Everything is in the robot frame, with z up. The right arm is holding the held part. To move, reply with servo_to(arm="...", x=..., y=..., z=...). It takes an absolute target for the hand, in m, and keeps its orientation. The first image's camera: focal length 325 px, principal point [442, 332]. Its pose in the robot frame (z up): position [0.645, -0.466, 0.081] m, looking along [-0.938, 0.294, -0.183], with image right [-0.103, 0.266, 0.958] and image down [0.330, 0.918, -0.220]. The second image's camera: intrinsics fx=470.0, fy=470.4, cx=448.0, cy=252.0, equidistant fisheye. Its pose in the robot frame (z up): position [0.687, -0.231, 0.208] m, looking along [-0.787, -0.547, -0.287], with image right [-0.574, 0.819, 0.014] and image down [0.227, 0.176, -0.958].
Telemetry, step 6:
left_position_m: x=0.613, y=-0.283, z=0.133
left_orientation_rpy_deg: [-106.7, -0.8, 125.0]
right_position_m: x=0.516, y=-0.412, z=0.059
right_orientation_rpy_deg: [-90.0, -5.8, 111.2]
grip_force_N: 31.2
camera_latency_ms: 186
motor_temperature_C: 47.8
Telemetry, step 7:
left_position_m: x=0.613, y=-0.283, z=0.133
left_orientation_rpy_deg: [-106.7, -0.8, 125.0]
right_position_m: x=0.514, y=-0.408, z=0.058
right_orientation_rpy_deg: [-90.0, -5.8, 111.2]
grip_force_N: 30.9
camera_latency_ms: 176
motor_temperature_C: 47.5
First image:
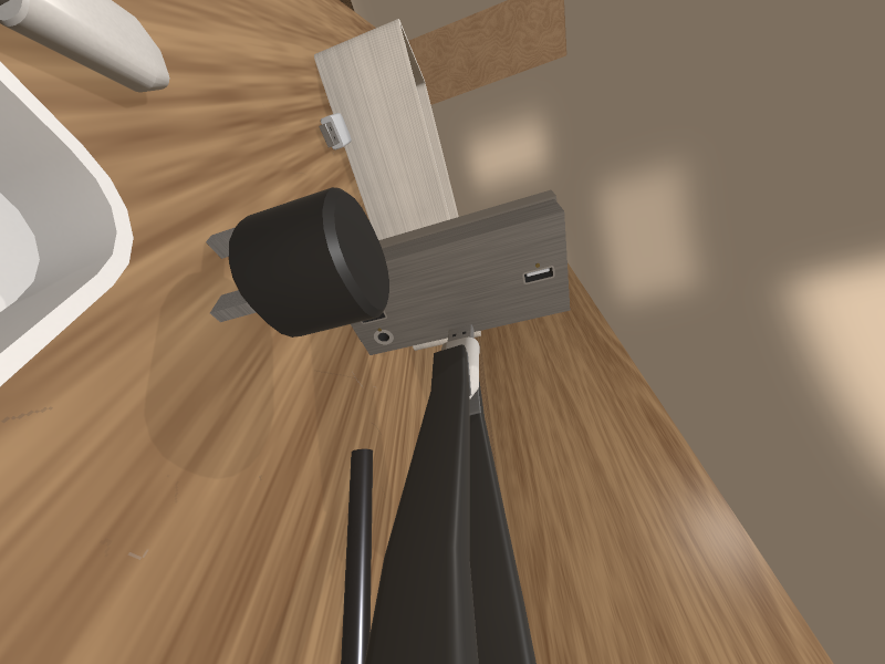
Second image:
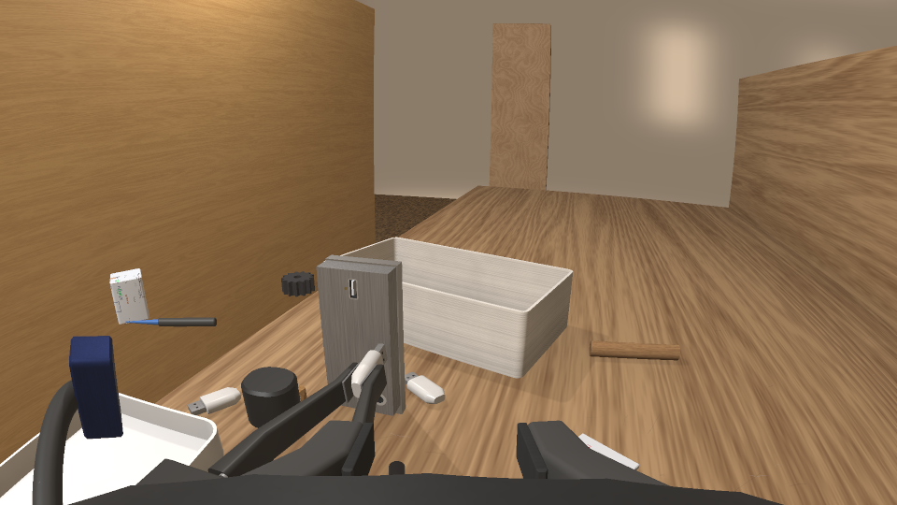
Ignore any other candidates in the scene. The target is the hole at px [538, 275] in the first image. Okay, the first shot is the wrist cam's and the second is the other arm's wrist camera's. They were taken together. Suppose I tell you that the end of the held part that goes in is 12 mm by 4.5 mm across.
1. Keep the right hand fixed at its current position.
servo_to(arm="right", x=0.514, y=-0.408, z=0.058)
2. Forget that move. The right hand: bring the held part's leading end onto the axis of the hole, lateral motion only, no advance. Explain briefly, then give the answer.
Now at x=0.514, y=-0.408, z=0.058
Move by x=0.007, y=-0.018, z=0.040
x: 0.514 + 0.007 = 0.521
y: -0.408 - 0.018 = -0.426
z: 0.058 + 0.040 = 0.098
=> servo_to(arm="right", x=0.521, y=-0.426, z=0.098)
